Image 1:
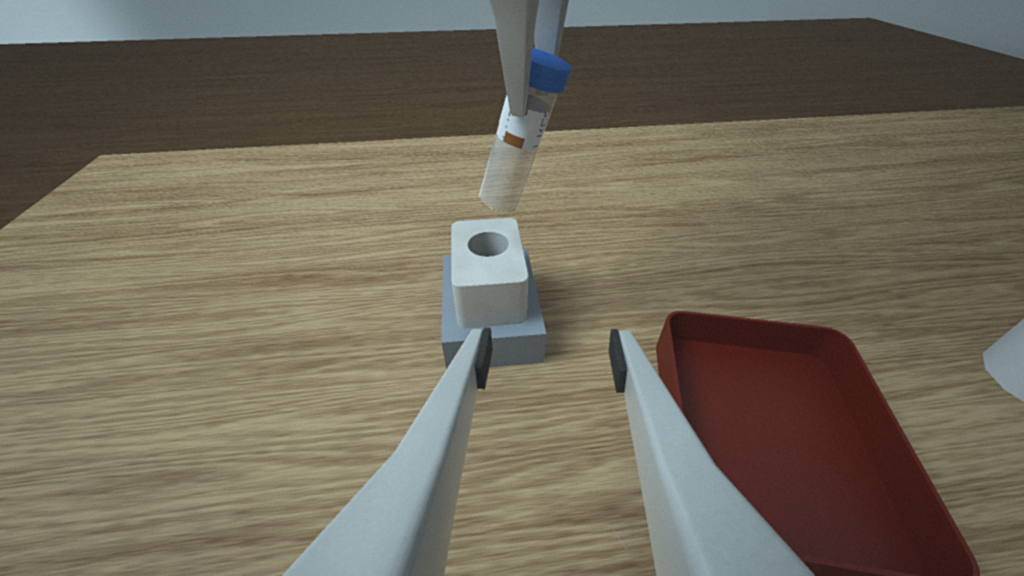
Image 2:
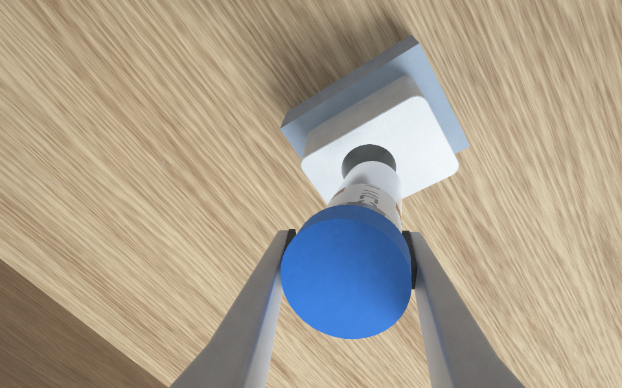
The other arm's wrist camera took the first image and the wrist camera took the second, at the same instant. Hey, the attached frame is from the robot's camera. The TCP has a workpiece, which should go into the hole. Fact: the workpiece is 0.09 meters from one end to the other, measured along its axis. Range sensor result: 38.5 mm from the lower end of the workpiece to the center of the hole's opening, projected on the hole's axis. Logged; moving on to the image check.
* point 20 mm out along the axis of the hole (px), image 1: [487, 221]
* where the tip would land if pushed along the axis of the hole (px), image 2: [368, 154]
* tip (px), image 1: [498, 201]
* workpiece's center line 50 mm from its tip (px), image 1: [520, 130]

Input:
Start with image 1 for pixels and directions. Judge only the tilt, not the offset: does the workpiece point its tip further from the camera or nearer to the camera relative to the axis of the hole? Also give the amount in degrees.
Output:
0°
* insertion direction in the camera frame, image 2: [0.08, -0.50, 0.86]
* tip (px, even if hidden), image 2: [372, 189]
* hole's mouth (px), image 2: [368, 169]
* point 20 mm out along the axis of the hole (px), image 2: [370, 186]
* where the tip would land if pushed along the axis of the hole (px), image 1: [499, 246]
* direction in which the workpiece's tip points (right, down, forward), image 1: [-0.29, 0.71, 0.64]

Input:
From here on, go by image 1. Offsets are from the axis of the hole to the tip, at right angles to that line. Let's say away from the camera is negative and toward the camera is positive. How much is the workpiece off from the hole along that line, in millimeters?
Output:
+4.1 mm

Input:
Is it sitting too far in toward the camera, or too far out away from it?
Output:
Too far in toward the camera
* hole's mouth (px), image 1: [488, 243]
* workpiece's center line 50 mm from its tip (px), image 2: [361, 225]
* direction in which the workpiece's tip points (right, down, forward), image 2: [0.22, -0.26, 0.94]

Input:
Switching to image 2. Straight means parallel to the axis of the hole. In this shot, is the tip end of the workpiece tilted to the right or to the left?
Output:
It's tilted to the right.

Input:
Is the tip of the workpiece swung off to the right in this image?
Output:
Yes.
